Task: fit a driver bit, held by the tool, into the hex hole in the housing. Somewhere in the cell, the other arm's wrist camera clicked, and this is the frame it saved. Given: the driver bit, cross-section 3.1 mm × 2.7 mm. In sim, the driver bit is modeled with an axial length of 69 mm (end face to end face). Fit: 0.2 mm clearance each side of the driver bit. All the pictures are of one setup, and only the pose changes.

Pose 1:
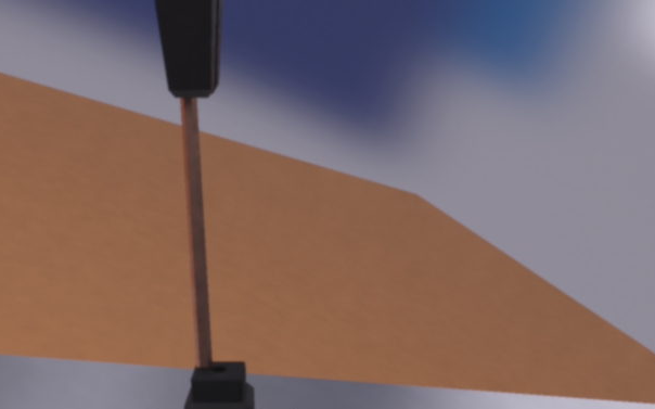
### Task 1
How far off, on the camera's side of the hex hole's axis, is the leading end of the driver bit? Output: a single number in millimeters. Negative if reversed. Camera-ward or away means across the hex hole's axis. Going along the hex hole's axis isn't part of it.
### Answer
-0.4
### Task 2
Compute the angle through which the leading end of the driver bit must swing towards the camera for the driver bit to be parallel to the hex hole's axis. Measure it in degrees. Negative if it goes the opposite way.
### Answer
-13
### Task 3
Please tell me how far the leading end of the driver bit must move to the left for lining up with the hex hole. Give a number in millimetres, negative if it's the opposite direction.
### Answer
-2.6
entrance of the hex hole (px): (218, 369)
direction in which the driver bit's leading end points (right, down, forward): [0.04, 0.99, 0.11]

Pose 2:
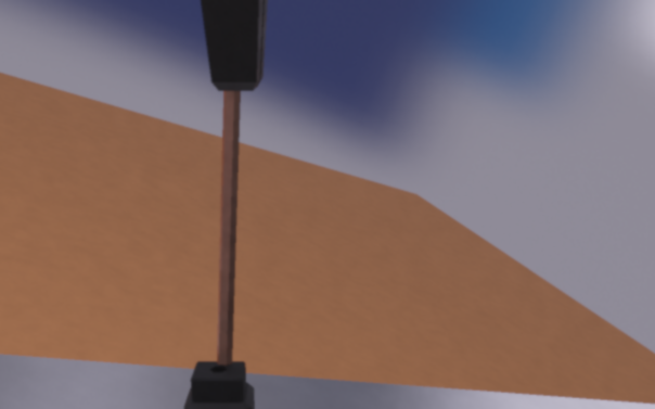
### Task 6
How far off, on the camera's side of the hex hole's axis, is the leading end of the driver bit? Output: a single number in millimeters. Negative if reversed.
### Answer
-0.2
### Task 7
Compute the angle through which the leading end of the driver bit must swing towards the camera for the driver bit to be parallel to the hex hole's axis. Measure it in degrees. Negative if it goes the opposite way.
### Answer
-3
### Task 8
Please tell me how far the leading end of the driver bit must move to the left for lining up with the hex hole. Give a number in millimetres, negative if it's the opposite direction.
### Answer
1.1
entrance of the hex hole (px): (218, 369)
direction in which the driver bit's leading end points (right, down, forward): [-0.06, 0.96, 0.28]

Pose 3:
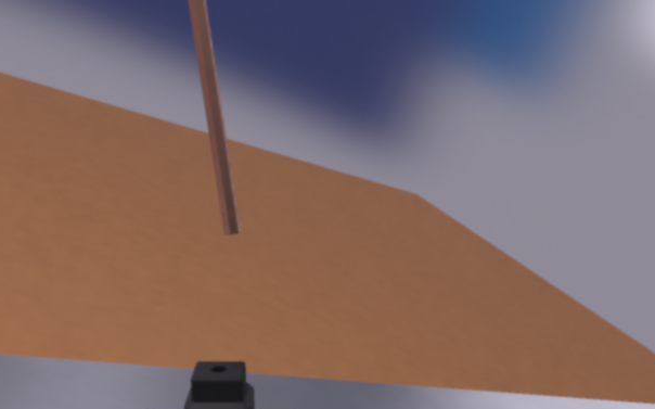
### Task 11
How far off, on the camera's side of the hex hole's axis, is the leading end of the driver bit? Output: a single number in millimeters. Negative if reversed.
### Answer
0.6
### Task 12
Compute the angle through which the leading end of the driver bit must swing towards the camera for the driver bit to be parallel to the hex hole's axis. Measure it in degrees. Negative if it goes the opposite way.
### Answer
-14
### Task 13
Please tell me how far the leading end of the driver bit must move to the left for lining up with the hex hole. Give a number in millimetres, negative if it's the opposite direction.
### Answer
3.4
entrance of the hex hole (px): (218, 369)
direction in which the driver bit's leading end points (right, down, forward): [0.14, 0.98, 0.10]

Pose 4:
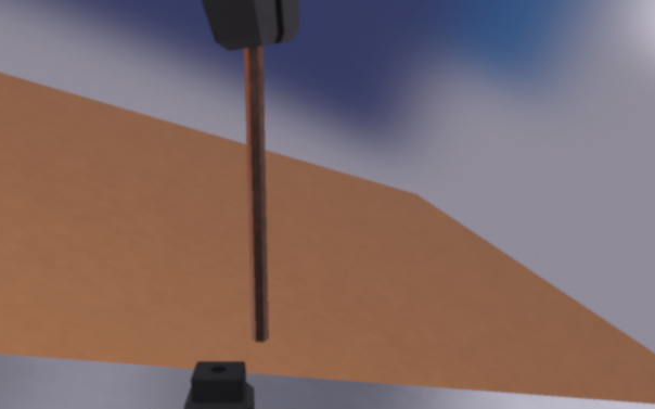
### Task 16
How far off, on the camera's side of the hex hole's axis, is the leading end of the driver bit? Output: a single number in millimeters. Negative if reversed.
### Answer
5.9
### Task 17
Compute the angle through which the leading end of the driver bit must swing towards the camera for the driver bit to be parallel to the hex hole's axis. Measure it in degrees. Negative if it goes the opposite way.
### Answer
0
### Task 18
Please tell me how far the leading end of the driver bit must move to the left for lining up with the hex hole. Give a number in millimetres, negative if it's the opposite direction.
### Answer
7.8
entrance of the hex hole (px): (218, 369)
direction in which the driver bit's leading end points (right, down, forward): [0.00, 0.94, 0.34]

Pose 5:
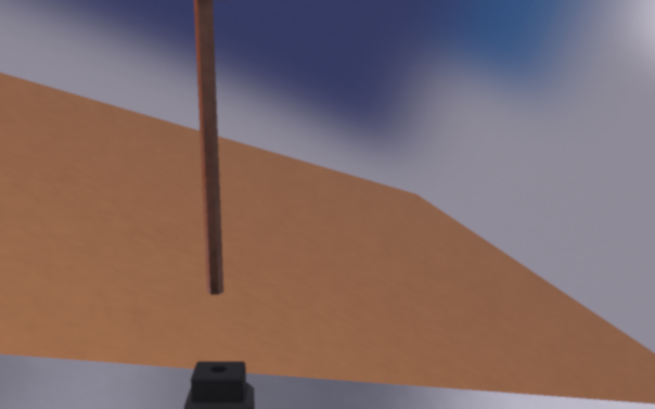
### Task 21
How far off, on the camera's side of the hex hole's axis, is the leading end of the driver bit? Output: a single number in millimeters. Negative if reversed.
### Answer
0.0
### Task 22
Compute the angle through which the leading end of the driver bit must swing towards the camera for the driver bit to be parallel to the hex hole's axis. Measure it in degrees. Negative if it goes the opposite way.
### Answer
0
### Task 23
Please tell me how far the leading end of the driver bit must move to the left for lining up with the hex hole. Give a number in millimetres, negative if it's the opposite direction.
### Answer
0.0
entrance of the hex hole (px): (218, 369)
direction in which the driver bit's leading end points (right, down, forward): [0.00, 0.94, 0.34]

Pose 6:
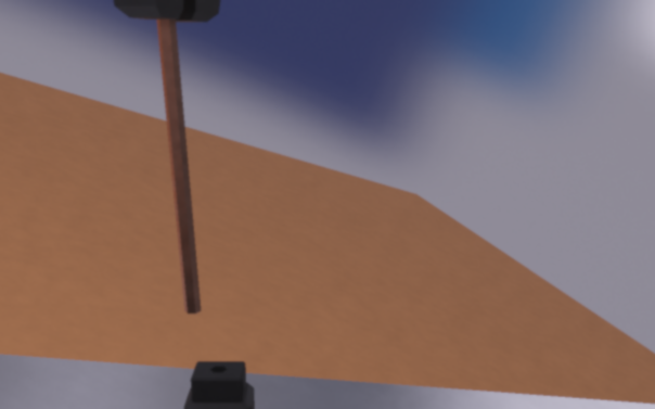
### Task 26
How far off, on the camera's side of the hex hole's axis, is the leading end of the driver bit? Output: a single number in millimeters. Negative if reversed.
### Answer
0.4
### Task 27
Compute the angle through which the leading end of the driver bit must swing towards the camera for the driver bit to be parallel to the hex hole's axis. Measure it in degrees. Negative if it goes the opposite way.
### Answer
2
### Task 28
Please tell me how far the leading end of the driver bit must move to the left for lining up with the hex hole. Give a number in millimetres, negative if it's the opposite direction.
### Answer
-4.2
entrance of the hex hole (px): (218, 369)
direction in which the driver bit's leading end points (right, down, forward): [0.03, 0.92, 0.38]

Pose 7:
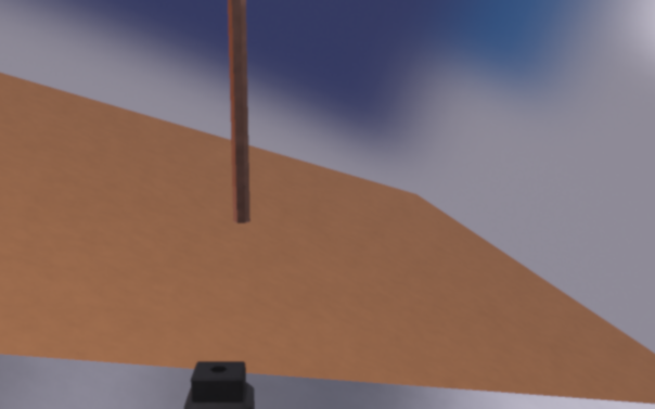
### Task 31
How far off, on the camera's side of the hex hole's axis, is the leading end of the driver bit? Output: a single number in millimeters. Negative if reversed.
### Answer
-2.4
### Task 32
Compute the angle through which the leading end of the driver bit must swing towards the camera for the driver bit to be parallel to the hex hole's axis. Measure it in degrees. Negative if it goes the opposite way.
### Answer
-4
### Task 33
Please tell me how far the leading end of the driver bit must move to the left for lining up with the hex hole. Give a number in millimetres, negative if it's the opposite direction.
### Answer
5.2
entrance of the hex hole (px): (218, 369)
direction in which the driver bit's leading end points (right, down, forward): [0.00, 0.96, 0.27]

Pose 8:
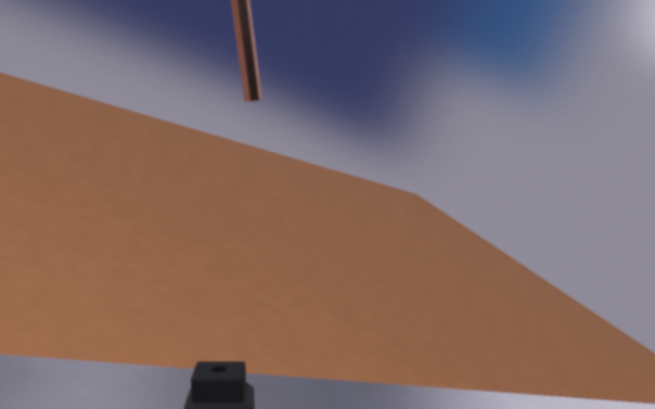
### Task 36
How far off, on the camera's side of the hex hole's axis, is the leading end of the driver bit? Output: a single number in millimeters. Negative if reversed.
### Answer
1.0
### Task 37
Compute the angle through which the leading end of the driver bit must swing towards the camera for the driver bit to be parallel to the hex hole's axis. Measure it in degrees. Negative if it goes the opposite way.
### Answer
-1
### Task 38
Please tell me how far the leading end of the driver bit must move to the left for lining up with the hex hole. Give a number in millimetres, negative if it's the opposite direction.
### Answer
7.7
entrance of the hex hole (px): (218, 369)
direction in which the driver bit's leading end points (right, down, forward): [0.11, 0.94, 0.33]
